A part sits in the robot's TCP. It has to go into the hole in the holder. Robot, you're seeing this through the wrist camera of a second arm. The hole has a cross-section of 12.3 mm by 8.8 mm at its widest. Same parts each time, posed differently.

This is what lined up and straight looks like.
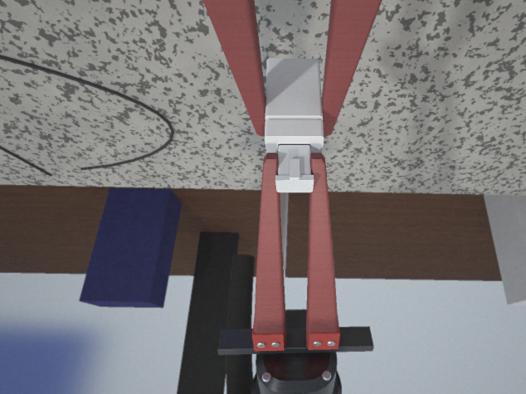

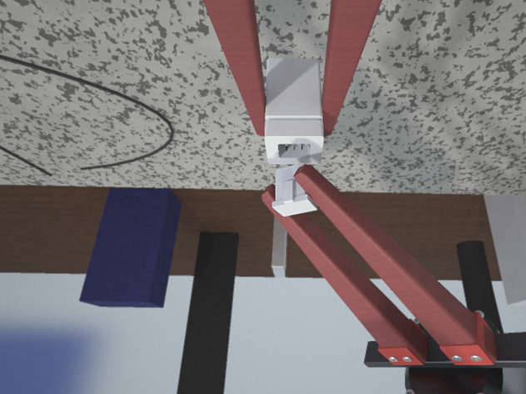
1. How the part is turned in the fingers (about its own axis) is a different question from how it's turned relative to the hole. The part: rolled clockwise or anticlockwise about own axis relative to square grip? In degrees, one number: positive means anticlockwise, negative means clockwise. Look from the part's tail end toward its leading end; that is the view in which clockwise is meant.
-22
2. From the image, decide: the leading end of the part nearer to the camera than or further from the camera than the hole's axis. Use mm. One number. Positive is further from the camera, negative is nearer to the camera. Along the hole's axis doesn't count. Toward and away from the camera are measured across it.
0.0
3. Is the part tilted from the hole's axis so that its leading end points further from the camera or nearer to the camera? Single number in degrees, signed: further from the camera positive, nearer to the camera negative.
0

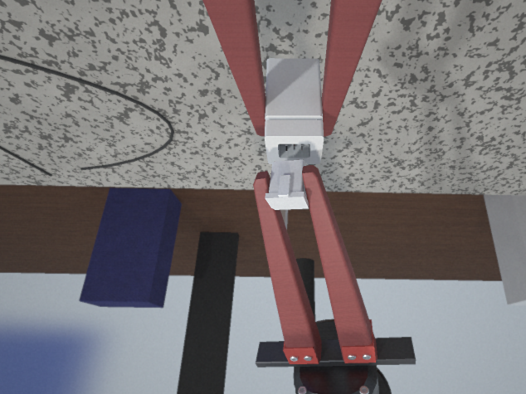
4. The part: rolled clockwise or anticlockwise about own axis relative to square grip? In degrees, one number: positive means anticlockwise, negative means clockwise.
0
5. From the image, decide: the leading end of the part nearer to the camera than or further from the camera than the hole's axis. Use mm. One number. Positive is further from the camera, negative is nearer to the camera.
-1.3
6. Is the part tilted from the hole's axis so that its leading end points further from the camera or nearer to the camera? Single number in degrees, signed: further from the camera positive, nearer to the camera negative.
0

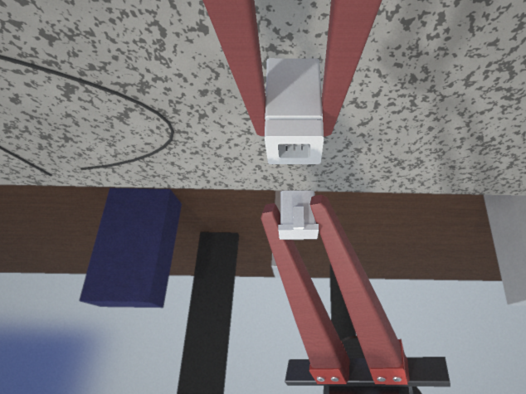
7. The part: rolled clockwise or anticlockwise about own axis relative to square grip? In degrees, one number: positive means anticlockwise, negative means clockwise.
-21
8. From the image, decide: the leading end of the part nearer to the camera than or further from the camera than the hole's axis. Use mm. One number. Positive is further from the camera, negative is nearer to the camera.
1.4
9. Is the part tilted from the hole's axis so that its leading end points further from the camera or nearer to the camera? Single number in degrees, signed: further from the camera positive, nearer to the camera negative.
0

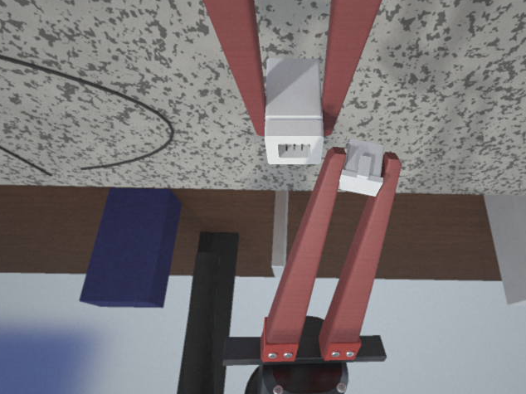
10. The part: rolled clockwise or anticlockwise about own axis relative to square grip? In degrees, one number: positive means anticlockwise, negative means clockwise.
8
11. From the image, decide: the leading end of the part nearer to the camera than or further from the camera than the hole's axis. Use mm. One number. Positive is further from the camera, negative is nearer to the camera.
-6.2
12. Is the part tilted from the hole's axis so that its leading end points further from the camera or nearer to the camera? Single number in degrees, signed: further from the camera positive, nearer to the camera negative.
2

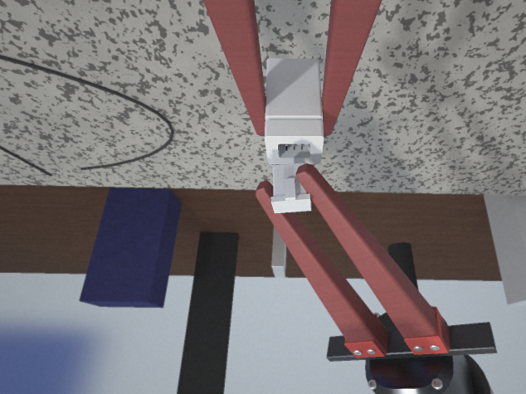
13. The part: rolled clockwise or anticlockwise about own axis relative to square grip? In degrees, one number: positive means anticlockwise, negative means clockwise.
-31
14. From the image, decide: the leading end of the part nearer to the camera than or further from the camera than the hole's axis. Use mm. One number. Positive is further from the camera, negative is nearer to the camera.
0.5
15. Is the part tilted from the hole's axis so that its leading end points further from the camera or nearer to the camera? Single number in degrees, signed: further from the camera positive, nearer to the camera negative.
1

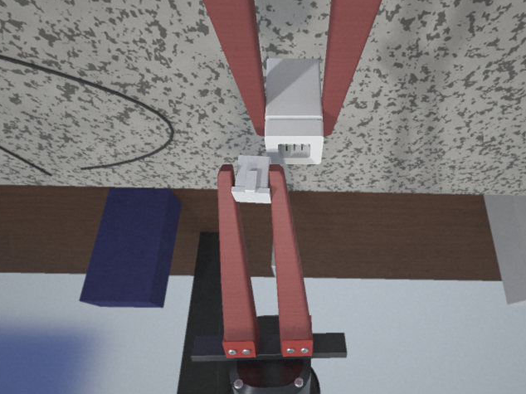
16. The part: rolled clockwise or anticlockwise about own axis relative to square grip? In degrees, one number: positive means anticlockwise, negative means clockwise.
0
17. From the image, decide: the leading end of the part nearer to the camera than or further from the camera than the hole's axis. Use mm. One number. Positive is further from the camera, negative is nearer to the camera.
3.2
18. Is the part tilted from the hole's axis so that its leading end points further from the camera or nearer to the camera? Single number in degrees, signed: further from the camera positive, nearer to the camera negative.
-4
